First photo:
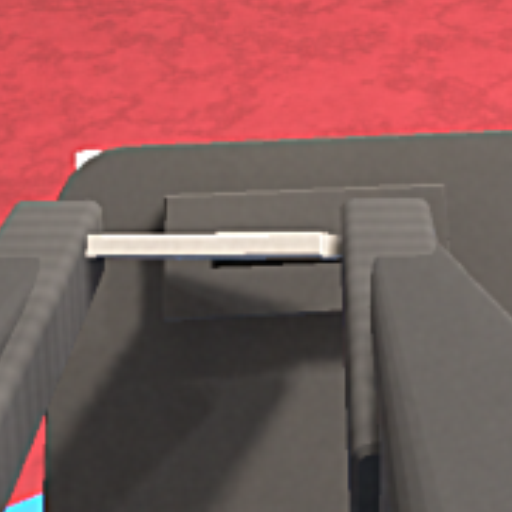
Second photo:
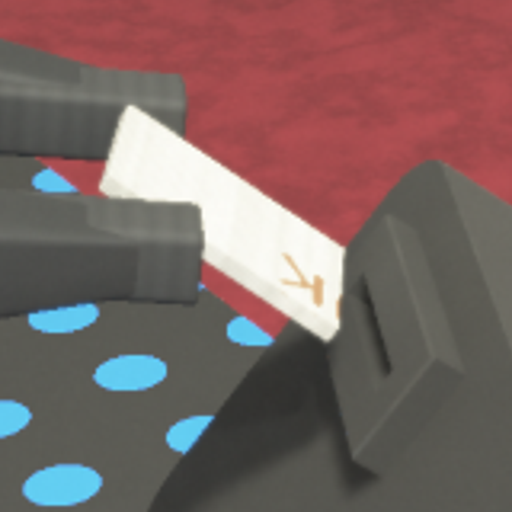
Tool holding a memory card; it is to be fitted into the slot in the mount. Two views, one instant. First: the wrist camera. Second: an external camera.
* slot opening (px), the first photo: [306, 250]
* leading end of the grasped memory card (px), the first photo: [269, 250]
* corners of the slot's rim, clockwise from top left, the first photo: [210, 241], [401, 233], [403, 259], [210, 268]
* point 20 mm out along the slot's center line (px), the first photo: [304, 245]
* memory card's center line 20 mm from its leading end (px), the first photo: [231, 247]
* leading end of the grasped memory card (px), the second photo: [336, 294]
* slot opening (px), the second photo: [369, 330]
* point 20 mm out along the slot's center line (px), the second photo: [232, 248]
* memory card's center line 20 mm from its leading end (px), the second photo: [199, 202]
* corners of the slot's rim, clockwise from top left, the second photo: [363, 271], [392, 370], [375, 392], [347, 292]
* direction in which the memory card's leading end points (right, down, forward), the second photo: [0.80, 0.53, 0.30]
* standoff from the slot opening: 4.2 mm
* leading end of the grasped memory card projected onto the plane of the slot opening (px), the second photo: [364, 311]
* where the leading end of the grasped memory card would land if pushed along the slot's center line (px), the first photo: [271, 251]
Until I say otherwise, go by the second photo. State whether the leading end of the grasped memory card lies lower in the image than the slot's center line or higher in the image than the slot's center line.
higher
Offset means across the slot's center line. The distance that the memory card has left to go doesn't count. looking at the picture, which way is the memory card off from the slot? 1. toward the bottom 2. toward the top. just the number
2
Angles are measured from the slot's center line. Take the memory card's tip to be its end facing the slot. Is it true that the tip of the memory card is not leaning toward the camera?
No
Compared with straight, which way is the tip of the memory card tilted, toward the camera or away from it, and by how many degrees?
Toward the camera, 8.8°
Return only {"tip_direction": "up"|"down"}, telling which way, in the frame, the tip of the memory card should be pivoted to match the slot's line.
{"tip_direction": "up"}
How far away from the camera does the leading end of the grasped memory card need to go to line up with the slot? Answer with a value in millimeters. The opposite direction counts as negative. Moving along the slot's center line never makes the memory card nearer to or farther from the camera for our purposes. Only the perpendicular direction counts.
-4.4
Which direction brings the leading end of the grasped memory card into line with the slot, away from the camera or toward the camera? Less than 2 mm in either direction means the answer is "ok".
toward
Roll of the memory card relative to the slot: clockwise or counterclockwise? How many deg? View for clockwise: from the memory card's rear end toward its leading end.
2.1 degrees clockwise
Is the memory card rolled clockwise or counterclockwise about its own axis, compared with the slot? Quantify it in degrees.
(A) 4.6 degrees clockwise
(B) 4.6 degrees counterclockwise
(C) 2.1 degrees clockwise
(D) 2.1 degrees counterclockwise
C
